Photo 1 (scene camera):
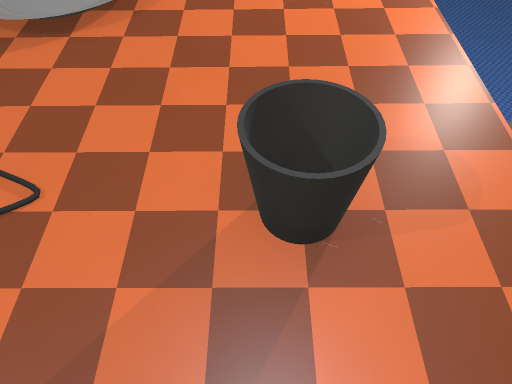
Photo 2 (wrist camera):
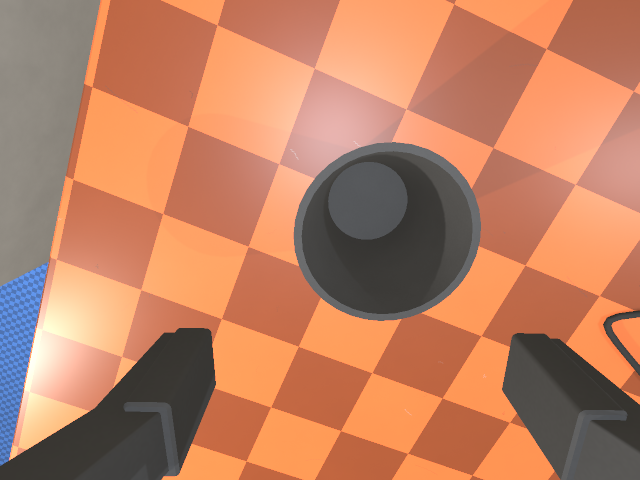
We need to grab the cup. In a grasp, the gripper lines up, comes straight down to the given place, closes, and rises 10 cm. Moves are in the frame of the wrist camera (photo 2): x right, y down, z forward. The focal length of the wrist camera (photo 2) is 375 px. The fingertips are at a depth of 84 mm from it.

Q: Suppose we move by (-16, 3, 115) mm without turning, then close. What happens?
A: A finger hits the cup on the way in.

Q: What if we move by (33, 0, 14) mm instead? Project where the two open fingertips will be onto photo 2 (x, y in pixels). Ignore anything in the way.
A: (355, 341) and (606, 345)
